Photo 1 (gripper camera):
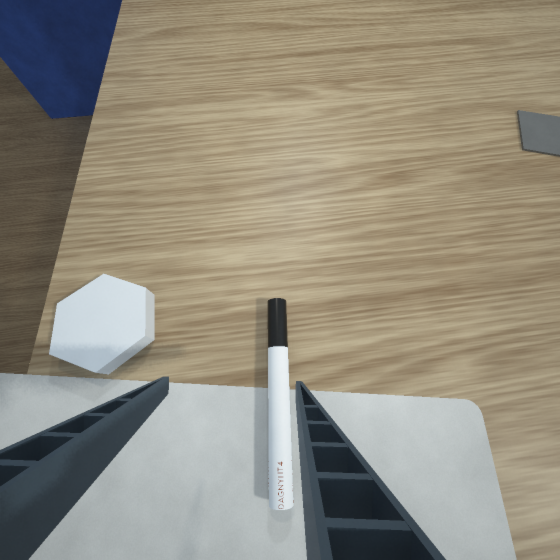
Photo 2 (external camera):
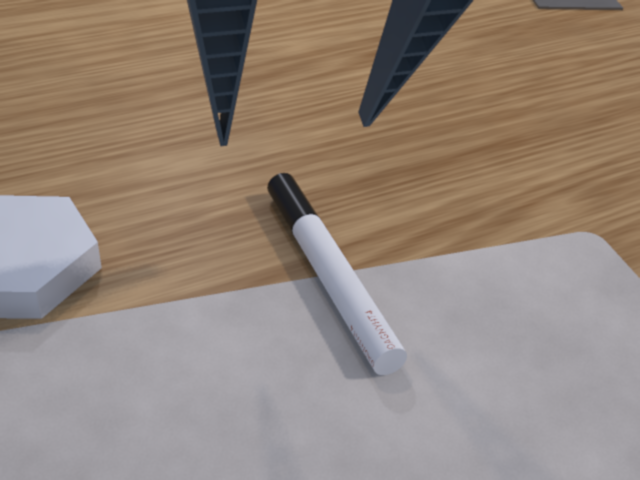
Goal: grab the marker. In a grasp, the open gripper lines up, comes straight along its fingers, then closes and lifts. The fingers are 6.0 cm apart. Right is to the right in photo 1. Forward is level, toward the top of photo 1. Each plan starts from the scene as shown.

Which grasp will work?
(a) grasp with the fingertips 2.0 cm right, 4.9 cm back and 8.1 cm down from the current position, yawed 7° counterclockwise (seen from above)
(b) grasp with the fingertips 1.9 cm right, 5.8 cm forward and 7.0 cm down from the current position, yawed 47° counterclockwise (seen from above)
(a)

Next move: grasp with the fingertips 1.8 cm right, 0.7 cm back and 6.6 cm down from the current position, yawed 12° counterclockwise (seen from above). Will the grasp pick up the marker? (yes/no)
no

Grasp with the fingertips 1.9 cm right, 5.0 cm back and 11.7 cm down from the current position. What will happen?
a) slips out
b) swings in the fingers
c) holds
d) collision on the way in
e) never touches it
d

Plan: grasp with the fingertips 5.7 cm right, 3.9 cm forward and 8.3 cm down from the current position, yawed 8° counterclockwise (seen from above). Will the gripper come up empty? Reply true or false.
true

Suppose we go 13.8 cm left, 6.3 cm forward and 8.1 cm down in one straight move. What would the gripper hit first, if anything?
The hexagonal plastic block
